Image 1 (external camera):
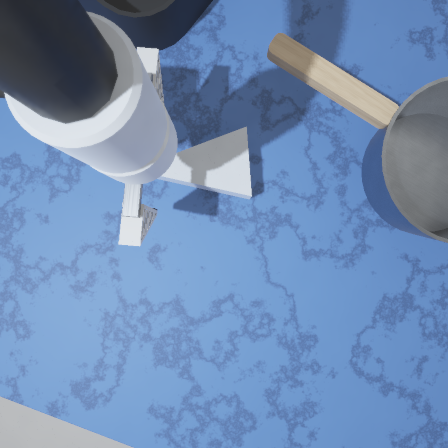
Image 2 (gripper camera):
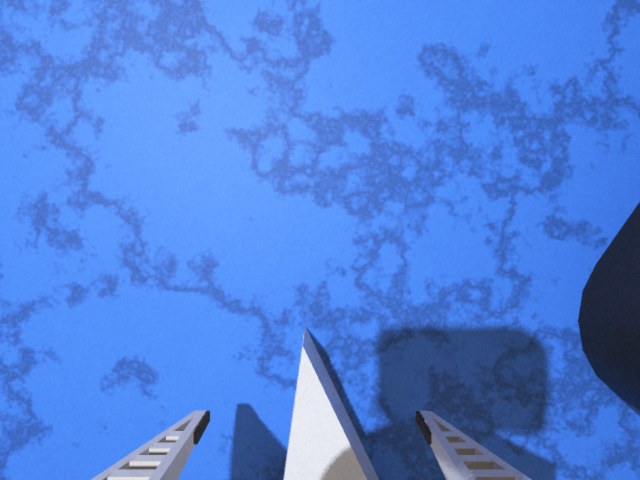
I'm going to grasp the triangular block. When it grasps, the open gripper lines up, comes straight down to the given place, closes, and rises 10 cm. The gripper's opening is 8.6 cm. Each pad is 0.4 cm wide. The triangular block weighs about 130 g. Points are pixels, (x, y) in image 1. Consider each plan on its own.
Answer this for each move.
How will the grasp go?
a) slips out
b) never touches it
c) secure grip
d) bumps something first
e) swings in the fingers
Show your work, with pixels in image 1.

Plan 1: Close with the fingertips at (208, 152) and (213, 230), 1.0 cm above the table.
Way in: a finger hits the triangular block at (209, 146).
Answer: d

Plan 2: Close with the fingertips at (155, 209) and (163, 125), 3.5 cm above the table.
Way in: clear.
Between the pads: nothing. They close 0.3 cm short of it.
Answer: b

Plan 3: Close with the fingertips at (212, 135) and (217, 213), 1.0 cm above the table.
Way in: clear.
The fingers overlap it by 2.2 cm from their tips.
Width at the pads: 5.1 cm
Once gripped, the pads press on it about 15° from head-on.
Weight: about 130 g
Center of mass: (210, 167), 0.4 cm horizontally from the middle of where it's gripped
The pads can hold that.
Answer: c

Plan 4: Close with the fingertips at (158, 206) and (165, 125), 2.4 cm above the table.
Way in: clear.
The fingers overlap it by 0.8 cm from their tips.
Width at the pads: 1.8 cm
Once gripped, the pads press on it about 15° from head-on.
Weight: about 130 g
Center of mass: (210, 167), 5.1 cm horizontally from the middle of where it's gripped
The pads can hold that.
Answer: c

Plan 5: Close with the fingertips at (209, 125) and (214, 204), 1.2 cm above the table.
Way in: clear.
The fingers overlap it by 2.0 cm from their tips.
Width at the pads: 4.9 cm
Once gripped, the pads press on it about 15° from head-on.
Weight: about 130 g
Center of mass: (210, 167), 0.1 cm horizontally from the middle of where it's gripped
The pads can hold that.
Answer: c

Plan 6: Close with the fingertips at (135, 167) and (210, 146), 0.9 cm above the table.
Way in: a finger hits the triangular block at (211, 139).
Answer: d
